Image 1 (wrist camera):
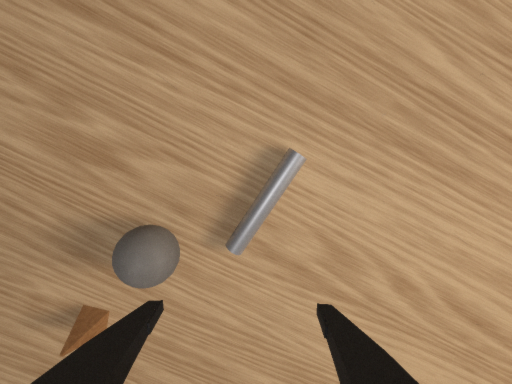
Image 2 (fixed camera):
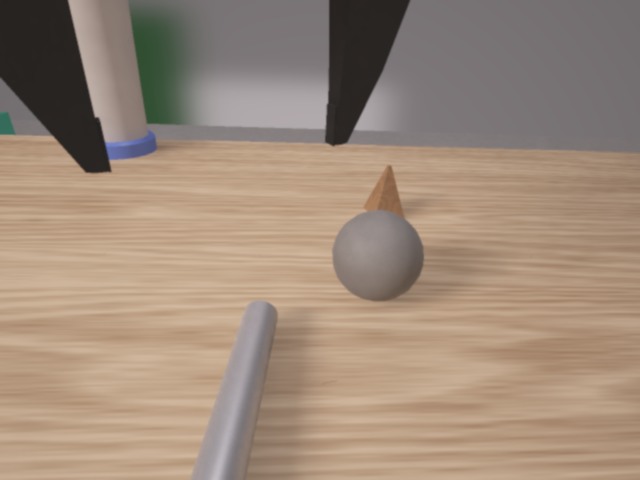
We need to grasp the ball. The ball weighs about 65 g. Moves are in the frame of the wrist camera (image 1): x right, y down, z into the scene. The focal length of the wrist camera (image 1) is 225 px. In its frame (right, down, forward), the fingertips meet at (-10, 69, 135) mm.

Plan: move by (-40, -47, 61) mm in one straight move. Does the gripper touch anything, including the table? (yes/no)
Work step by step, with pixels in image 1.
Path of the gripper's tip: (239, 306) to (198, 216)
Height above the table: 111 mm to 42 mm
Nothing is in the way.
Answer: no

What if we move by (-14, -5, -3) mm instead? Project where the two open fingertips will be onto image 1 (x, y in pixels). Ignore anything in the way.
(137, 298) and (294, 301)

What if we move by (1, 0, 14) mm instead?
(174, 293) and (312, 296)

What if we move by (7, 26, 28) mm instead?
(189, 321) and (316, 324)

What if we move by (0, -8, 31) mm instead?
(180, 273) and (305, 276)

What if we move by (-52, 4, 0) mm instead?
(77, 311) and (229, 314)

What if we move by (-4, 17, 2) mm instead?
(157, 331) and (308, 335)

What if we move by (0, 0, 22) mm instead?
(176, 289) and (308, 291)

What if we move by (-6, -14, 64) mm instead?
(185, 252) and (289, 254)
